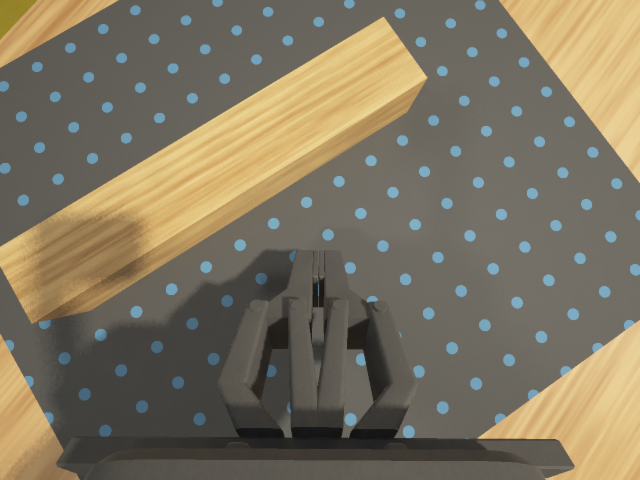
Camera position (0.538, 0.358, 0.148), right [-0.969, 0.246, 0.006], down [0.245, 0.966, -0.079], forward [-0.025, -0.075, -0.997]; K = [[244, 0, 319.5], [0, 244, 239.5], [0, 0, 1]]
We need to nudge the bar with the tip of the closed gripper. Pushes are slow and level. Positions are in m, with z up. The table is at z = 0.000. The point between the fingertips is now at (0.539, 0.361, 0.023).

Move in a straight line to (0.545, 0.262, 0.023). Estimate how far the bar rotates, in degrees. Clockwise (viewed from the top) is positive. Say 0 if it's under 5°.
-26

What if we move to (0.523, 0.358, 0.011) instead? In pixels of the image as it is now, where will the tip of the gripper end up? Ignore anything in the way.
(343, 253)

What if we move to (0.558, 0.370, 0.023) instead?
(286, 292)

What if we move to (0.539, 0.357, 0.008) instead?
(316, 258)

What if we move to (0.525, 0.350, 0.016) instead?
(337, 238)
